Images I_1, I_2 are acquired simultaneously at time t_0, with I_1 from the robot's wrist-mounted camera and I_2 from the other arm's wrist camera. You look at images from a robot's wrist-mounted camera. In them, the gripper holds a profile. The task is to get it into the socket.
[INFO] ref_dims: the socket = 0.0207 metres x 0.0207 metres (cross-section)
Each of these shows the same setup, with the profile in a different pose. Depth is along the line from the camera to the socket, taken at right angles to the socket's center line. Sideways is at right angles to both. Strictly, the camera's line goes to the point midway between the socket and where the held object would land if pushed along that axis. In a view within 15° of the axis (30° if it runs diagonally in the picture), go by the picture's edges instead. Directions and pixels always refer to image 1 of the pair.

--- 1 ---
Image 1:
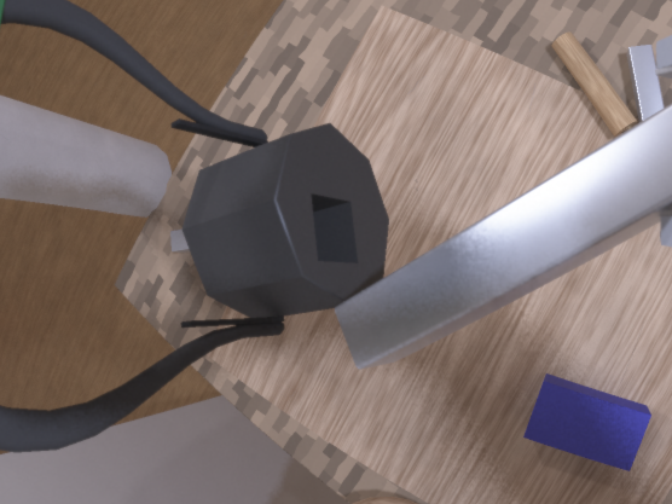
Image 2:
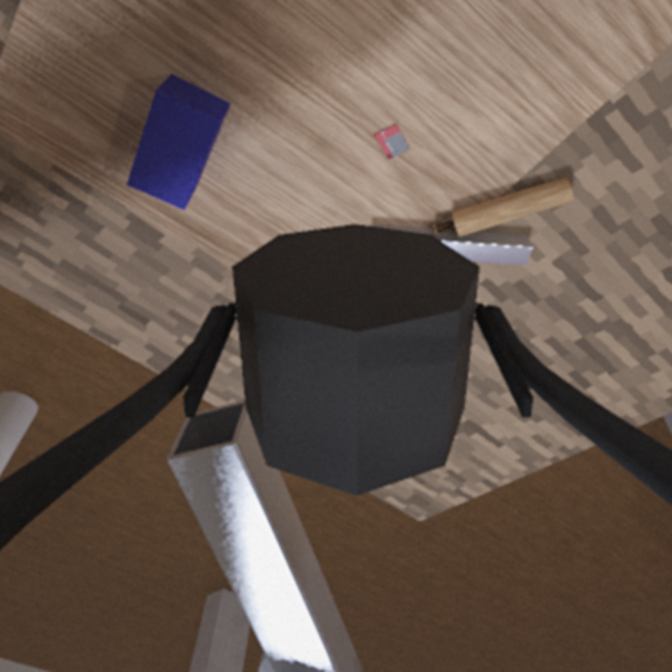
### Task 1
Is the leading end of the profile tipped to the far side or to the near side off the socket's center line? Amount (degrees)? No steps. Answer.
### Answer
2.0 deg to the far side
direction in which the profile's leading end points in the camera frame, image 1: [-0.80, 0.49, 0.36]

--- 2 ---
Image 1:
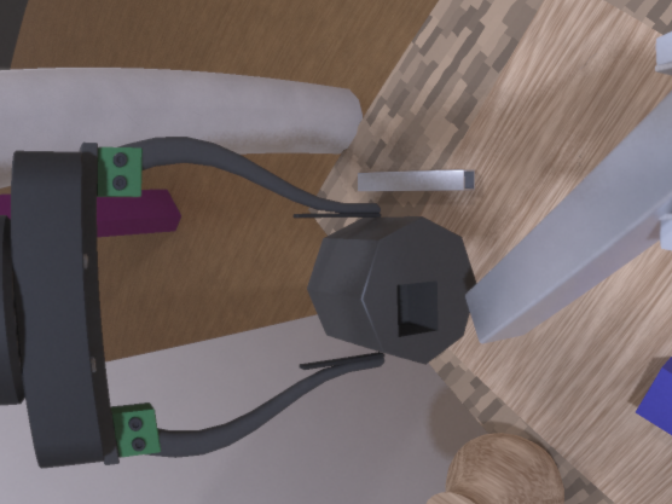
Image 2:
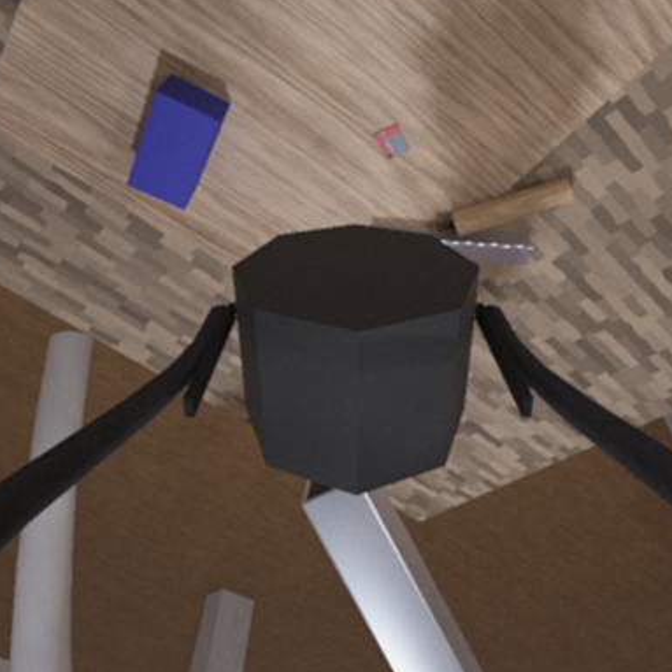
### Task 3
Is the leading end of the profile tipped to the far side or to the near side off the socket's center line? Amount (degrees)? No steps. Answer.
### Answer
24.2 deg to the far side
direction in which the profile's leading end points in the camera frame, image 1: [-0.40, 0.47, 0.79]

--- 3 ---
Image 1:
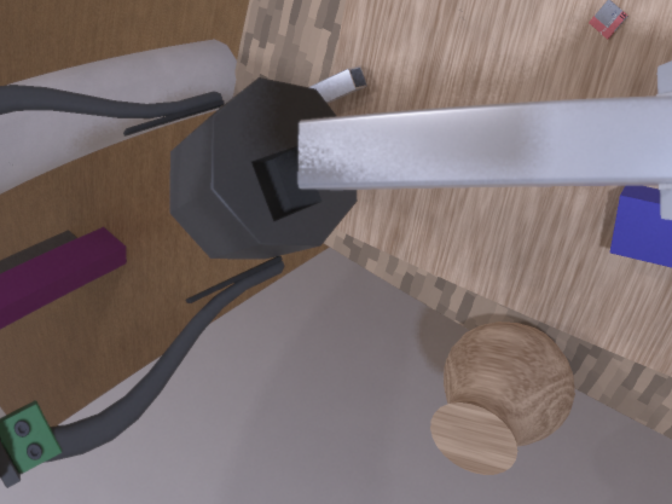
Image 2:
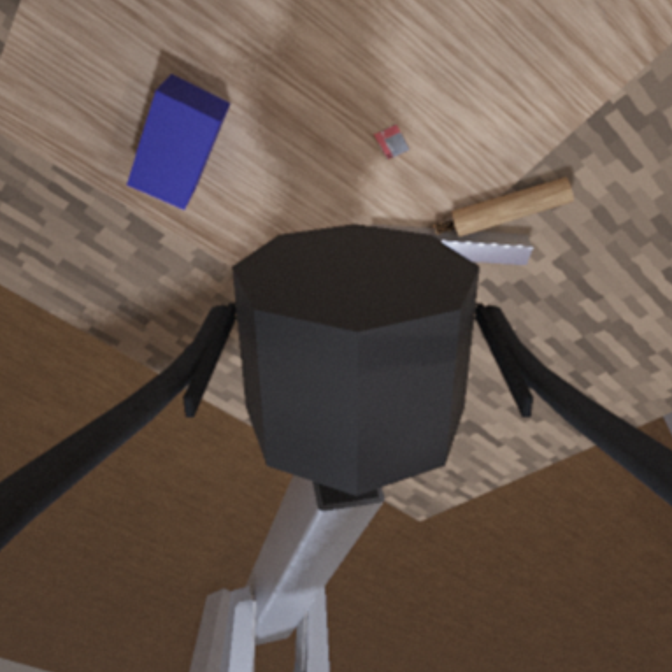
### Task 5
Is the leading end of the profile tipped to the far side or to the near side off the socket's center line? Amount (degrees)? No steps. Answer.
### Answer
16.3 deg to the near side
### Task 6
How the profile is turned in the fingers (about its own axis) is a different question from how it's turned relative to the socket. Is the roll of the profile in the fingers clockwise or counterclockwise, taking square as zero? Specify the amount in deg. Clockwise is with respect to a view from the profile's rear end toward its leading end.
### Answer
0.4 deg counterclockwise
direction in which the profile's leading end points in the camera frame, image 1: [-0.94, 0.00, 0.35]

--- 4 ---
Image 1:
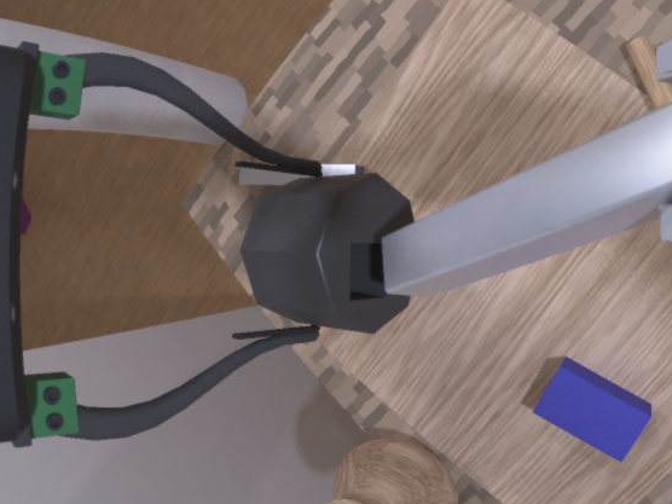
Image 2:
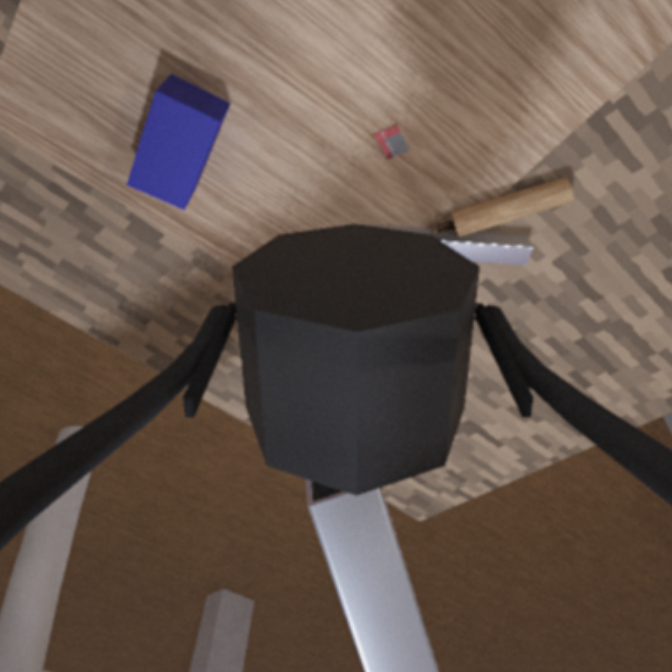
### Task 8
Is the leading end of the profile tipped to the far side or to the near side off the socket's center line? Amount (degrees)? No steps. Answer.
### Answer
14.6 deg to the far side
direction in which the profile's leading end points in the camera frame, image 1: [-0.71, 0.31, 0.64]

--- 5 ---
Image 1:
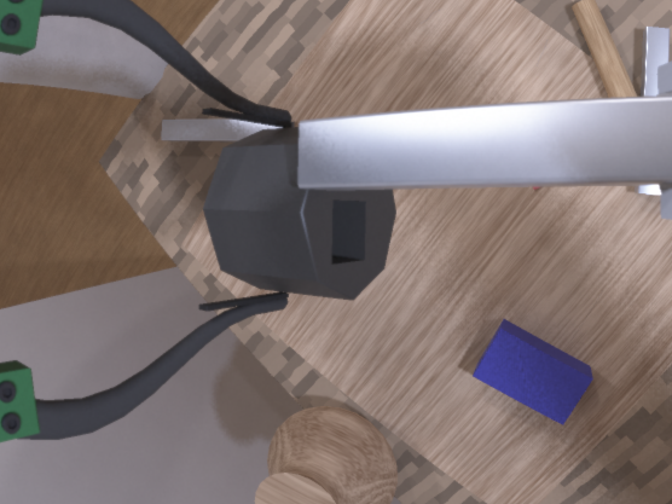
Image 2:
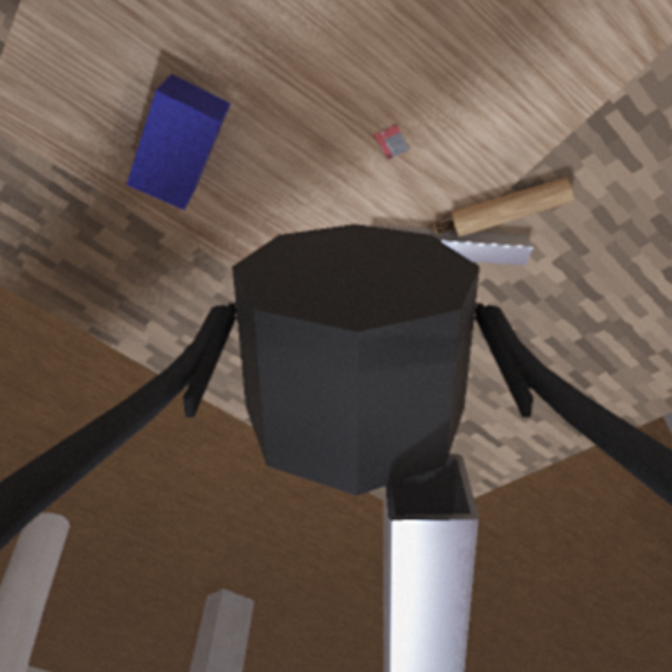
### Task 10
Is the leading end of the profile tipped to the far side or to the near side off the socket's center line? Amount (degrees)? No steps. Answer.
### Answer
0.9 deg to the far side
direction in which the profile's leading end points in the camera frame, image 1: [-0.94, 0.00, 0.35]
